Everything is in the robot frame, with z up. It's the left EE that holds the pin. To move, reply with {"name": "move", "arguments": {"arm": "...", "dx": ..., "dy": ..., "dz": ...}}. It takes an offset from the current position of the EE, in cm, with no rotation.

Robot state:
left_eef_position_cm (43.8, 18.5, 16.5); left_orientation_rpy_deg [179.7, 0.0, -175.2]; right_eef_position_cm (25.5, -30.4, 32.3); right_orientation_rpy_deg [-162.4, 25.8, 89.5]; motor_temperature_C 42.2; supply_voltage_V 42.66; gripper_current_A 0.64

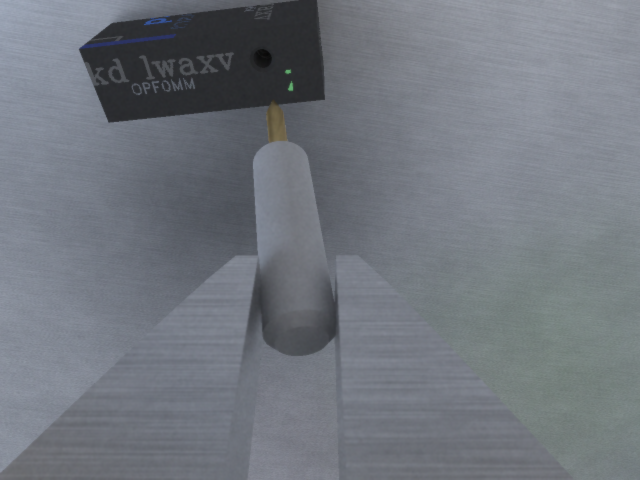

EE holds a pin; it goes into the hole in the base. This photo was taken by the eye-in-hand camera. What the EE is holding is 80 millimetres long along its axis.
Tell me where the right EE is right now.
(25.5, -30.4, 32.3)

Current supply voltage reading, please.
42.66 V

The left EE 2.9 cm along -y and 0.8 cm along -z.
{"name": "move", "arguments": {"arm": "left", "dx": 0.0, "dy": -2.9, "dz": -0.8}}
